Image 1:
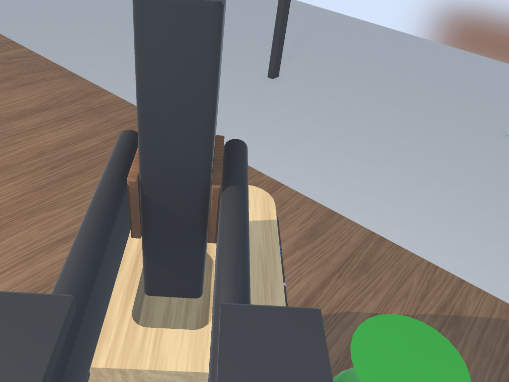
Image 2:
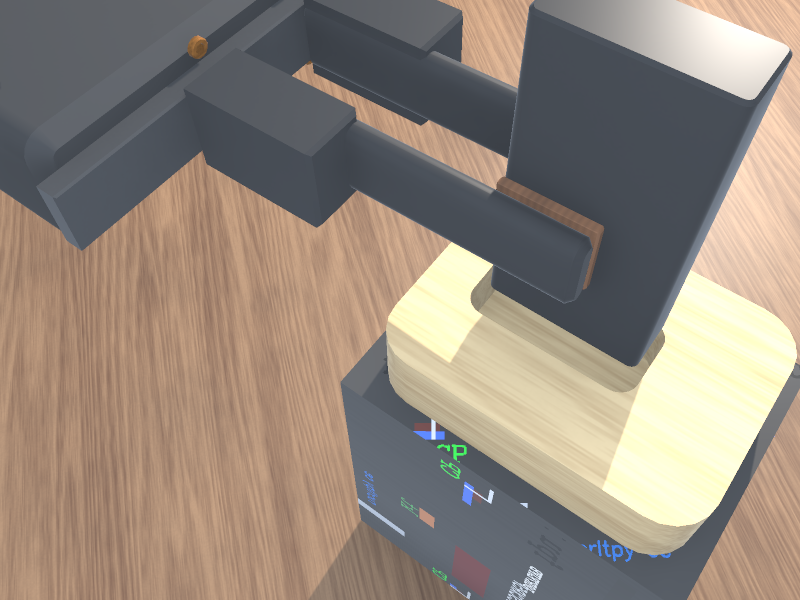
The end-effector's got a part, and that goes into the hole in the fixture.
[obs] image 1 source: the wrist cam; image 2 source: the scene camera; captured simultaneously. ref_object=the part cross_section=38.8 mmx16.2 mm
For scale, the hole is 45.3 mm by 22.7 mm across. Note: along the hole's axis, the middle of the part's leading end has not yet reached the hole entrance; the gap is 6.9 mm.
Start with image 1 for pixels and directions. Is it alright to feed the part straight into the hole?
Yes. It's lined up and straight, so guide it straight in.
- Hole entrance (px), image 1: (179, 268)
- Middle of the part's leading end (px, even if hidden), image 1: (180, 249)
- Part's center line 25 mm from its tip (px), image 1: (182, 184)
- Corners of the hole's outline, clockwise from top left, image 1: (154, 220), (217, 225), (211, 330), (128, 326)
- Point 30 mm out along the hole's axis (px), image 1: (181, 193)
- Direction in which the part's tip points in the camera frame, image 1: [-0.12, 0.80, 0.58]
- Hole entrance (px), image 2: (565, 316)
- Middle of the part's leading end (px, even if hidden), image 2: (575, 303)
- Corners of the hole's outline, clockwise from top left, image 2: (511, 242), (672, 331), (627, 400), (461, 302)
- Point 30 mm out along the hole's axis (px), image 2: (587, 240)
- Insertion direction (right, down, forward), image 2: [0.01, 0.55, 0.83]
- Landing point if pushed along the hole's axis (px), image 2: (570, 319)
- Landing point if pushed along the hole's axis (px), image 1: (179, 265)
